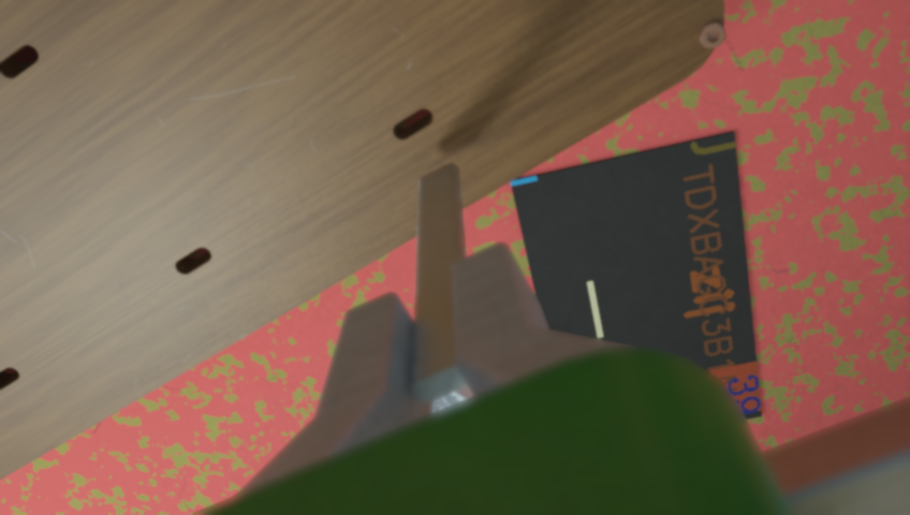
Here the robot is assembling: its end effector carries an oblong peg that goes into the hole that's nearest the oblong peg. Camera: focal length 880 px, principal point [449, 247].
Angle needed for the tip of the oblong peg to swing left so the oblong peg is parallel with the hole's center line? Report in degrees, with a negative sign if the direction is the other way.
-1
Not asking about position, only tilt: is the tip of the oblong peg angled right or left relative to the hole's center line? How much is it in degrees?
1° left
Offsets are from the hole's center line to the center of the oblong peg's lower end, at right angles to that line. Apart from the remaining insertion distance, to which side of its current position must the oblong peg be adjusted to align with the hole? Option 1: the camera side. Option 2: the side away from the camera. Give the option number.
1
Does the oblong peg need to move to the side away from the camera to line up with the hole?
No
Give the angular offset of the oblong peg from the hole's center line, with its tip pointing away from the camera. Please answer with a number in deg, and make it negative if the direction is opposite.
0
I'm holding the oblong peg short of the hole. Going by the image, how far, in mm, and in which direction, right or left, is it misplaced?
6 mm, right
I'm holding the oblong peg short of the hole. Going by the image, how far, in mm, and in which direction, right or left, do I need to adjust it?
6 mm, left
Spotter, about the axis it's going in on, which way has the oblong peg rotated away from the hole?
Clockwise
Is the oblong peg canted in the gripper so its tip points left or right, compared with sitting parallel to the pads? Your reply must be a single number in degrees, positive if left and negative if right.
1
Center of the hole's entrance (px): [413, 124]
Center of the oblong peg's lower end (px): [439, 177]
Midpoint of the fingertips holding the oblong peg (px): [442, 311]
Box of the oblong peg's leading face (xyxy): [418, 163, 459, 190]
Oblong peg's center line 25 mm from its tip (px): [440, 229]
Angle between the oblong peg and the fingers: 1°
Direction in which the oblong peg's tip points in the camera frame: [-0.02, -0.45, 0.90]
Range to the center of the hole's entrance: 18.4 cm
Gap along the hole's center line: 8 mm
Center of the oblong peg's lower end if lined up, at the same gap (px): [411, 138]
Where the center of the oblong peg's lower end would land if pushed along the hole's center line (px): [439, 162]
